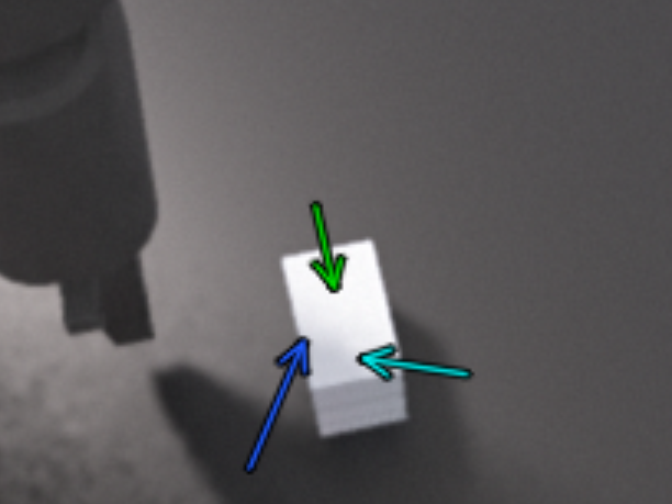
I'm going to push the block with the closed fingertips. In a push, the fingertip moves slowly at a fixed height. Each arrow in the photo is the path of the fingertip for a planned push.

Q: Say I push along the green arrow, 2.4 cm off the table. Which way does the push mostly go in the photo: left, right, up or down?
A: down

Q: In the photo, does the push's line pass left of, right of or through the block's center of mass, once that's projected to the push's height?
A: Through it

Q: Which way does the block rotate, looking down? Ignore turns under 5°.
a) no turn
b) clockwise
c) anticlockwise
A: a
